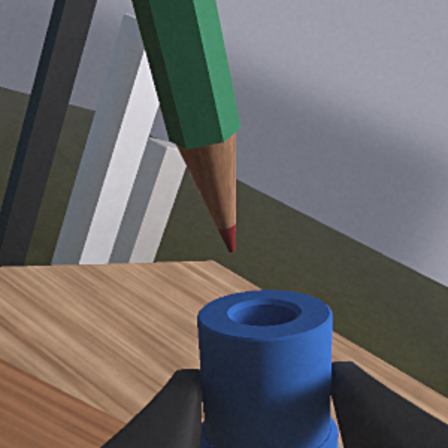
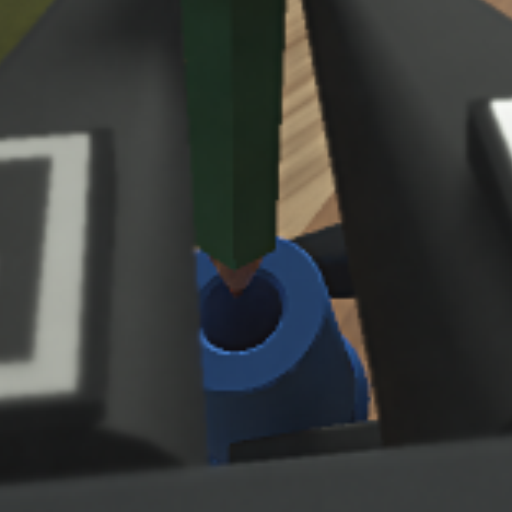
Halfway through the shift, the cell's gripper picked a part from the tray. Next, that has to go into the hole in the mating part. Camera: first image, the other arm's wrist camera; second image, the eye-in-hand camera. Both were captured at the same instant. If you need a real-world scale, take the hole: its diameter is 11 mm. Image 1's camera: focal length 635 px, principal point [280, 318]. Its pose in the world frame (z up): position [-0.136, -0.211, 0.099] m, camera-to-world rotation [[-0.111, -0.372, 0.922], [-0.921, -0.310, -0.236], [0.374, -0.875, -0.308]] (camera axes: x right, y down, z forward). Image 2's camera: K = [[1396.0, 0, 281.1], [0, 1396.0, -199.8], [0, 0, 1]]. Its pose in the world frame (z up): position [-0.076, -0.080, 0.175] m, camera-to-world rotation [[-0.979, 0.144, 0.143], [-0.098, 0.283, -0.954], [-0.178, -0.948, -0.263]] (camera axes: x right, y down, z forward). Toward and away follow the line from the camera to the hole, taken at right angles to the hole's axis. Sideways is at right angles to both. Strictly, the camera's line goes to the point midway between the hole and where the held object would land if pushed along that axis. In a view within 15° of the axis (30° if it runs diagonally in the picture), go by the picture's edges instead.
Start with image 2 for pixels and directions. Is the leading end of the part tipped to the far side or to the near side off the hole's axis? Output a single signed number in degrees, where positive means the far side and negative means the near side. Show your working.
Leading end at [237, 293]
50 mm back along its center line: [235, 84]
If it were straight, that would be at [125, 18]
The difference has a component of 90.0 px to the near side
At about 7.54 px/mm, that's 90.0 / 7.54 = 11.9 mm
Its rear end leans asin(11.9 / 50) = 14° that way, so its leading end points to the far side
Answer: 14
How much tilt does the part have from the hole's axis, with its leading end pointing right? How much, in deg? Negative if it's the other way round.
-8
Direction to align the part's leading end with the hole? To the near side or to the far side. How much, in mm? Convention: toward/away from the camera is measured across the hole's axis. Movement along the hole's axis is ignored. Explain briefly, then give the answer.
Image 2: leading end at [237, 293], hole at [239, 309]
Image 1: leading end at [232, 250], hole at [264, 311]
Let g be the gap along the axis, d the offset away from image 2's camera, and s the offset to the right in image 2
s ≈ 0.4 mm
In image 2 it looks 1.7 mm out along the axis: 0.55 g + 0.83 d = 1.7
In image 1 it looks 9.8 mm out along the axis: 0.93 g + 0.16 d - 0.33 s = 9.8
Solving: g = 11.7 mm, d = -5.7 mm
Answer: 5.7 mm to the far side
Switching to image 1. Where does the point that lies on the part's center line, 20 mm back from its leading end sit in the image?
[203, 127]
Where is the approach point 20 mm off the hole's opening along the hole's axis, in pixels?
[261, 194]
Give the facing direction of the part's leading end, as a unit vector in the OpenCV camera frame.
[0.16, 0.80, 0.58]
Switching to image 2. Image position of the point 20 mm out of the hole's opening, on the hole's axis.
[203, 219]
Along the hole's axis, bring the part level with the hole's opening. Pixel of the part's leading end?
[257, 344]
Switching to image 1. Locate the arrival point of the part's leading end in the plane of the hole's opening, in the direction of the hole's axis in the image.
[235, 319]
